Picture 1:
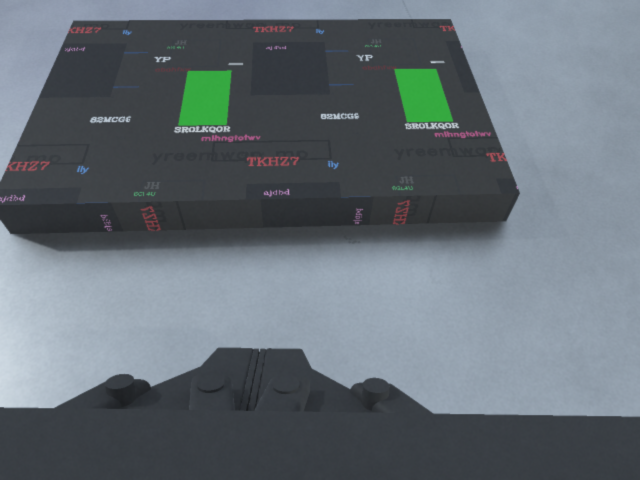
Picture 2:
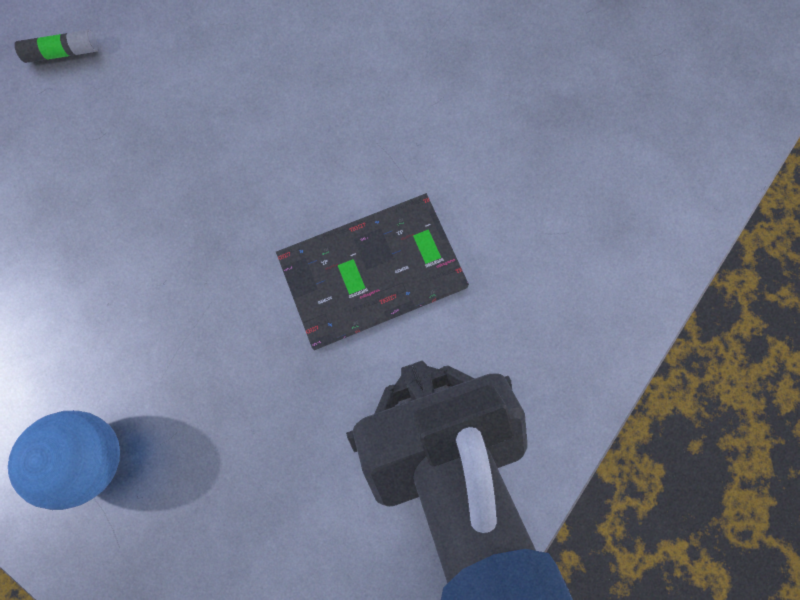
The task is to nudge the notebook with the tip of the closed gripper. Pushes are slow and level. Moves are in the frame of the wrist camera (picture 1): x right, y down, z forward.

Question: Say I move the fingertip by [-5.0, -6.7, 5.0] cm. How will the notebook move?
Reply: It slides, and turns clockwise by about 30° (seen from above).

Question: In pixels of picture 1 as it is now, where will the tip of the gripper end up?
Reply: [113, 108]

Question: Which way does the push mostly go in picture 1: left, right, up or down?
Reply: up

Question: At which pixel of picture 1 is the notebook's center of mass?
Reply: [265, 109]
